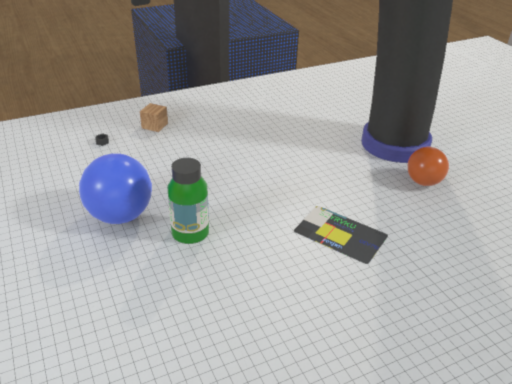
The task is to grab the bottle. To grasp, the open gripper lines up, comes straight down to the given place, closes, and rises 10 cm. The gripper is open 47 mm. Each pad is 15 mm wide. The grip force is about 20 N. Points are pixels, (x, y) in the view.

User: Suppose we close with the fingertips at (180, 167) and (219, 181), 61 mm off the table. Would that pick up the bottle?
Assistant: No.
